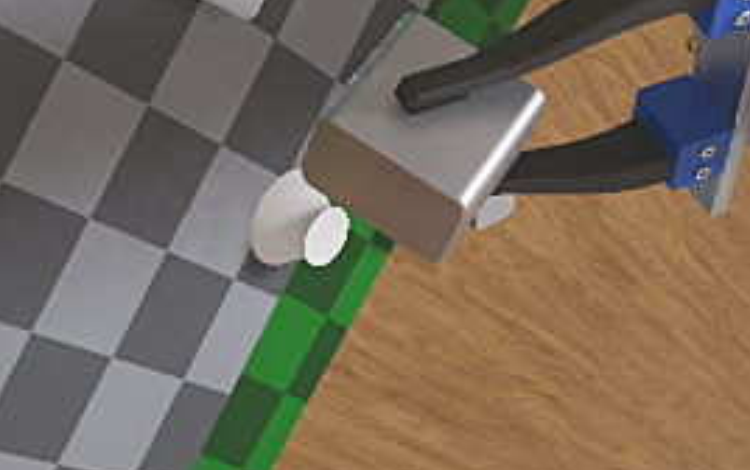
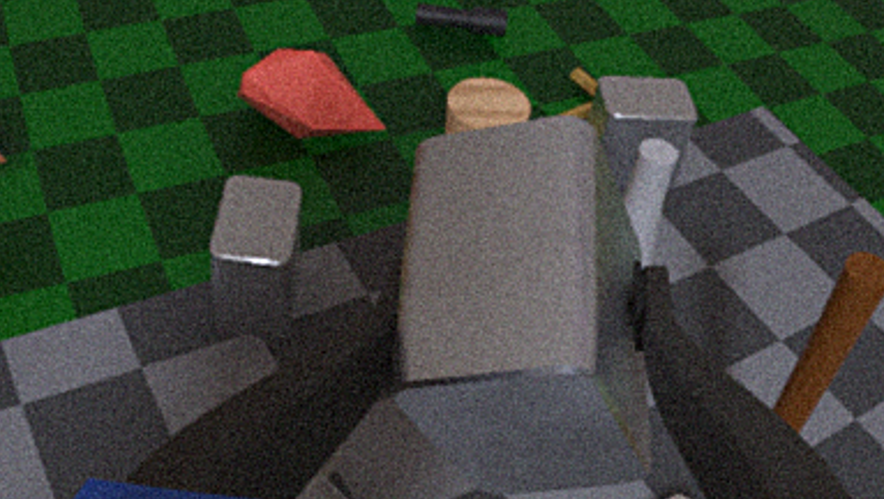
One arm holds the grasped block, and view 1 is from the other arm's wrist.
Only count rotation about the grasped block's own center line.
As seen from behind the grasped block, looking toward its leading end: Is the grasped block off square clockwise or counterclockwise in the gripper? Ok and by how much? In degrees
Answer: 14 deg counterclockwise
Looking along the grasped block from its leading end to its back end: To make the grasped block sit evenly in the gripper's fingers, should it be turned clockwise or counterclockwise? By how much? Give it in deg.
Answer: 14 deg counterclockwise
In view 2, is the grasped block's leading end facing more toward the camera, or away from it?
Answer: Away
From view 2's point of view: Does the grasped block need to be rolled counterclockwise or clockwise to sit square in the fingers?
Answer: Clockwise
